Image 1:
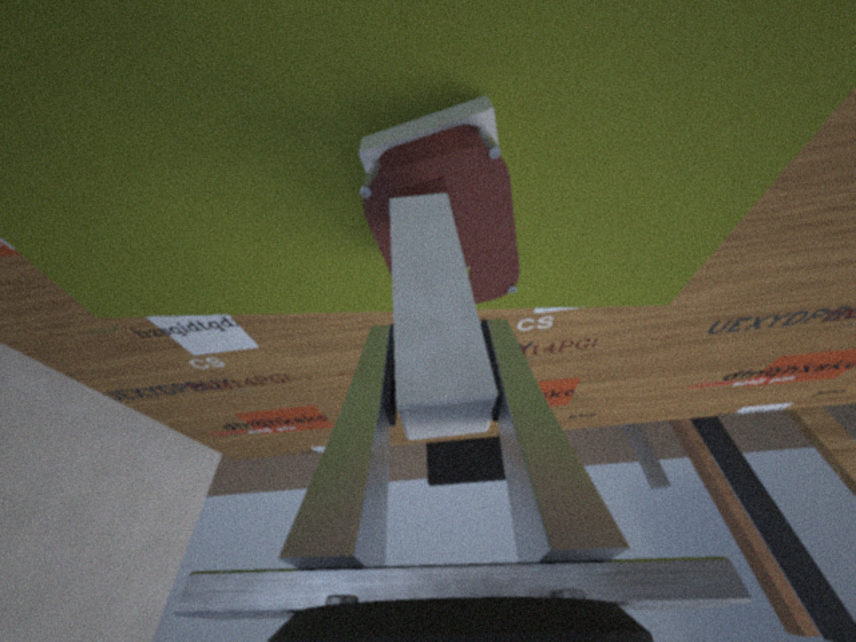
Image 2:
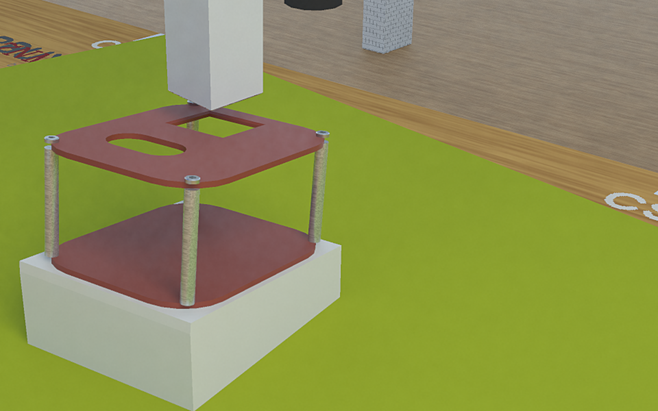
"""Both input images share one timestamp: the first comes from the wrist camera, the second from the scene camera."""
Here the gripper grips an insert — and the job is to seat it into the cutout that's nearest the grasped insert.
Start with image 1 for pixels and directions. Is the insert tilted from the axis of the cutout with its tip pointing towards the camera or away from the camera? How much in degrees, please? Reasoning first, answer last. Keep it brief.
Tip at [420, 219]
50 mm back along its center line: [430, 297]
If it were straight, that would be at [418, 282]
The difference has a component of 16.1 px away from the camera
At about 2.2 px/mm, that's 16.1 / 2.2 = 7.3 mm
Its tail end leans asin(7.3 / 50) = 8° that way, so its tip points towards the camera
So: 8° towards

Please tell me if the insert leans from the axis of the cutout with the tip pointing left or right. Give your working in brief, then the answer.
Tip at [420, 219]
50 mm back along its center line: [430, 297]
If it were straight, that would be at [418, 282]
The difference has a component of 12.6 px right
At about 2.75 px/mm, that's 12.6 / 2.75 = 4.6 mm
Its tail end leans asin(4.6 / 50) = 5° that way, so its tip points left
So: Left

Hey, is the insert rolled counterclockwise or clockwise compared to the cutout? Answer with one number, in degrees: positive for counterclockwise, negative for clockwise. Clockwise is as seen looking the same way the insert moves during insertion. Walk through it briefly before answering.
Across its tip, its midline runs from [395, 222] to [445, 217]
Matched to the cutout, that would run from [396, 227] to [444, 212]
So it's rolled about 13° clockwise
So: -13
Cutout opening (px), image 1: [423, 210]
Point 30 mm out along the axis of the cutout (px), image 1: [423, 239]
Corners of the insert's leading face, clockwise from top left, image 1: [391, 199], [445, 193], [445, 238], [398, 243]
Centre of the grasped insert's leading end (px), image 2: [215, 93]
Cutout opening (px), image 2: [215, 123]
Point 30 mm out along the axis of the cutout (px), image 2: [219, 45]
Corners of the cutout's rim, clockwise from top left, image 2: [168, 122], [209, 111], [262, 124], [222, 136]
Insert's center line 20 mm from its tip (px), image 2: [214, 43]
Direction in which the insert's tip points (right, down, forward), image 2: [-0.03, 0.88, 0.48]
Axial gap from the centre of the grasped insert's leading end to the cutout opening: 11.5 mm
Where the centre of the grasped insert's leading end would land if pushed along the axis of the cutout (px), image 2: [214, 122]
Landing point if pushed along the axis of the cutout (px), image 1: [420, 209]

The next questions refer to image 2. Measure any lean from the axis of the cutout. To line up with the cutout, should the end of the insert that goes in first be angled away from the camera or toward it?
toward

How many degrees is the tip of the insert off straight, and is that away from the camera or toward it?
9°, away from the camera
